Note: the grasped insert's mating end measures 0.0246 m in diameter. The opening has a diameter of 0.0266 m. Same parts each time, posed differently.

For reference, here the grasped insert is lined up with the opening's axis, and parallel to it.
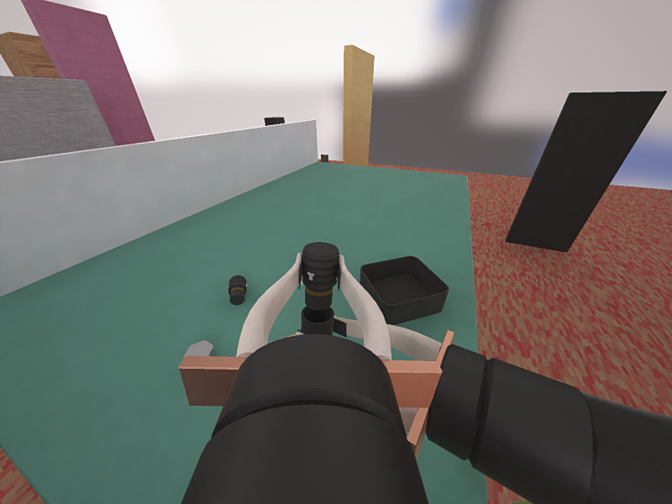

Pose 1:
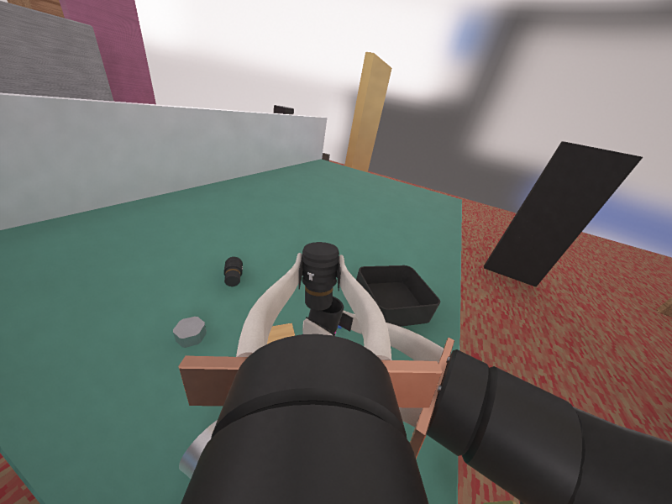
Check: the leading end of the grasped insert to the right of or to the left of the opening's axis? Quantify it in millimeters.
Left, 9.3 mm

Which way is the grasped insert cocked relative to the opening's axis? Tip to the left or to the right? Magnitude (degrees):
Right, 10 degrees

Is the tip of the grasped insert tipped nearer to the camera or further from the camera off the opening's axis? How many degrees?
Further, 1 degree

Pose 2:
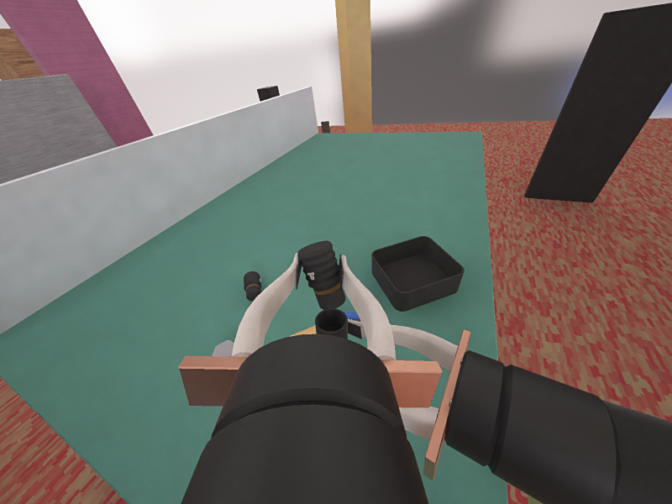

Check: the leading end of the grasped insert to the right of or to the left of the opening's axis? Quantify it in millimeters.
Right, 2.4 mm

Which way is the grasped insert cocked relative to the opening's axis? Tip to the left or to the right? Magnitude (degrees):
Right, 14 degrees

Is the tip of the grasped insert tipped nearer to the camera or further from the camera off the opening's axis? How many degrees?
Nearer, 15 degrees

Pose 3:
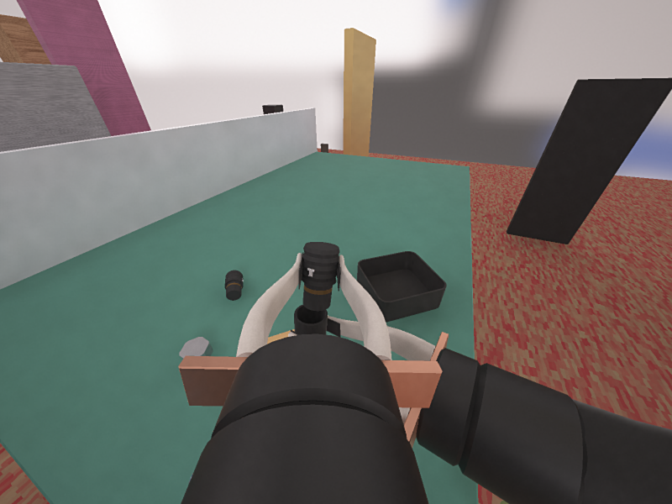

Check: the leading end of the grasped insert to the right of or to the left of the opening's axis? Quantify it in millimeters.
Right, 4.5 mm

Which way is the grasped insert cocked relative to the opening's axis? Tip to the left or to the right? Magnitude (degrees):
Left, 3 degrees

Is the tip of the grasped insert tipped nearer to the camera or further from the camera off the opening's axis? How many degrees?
Nearer, 11 degrees
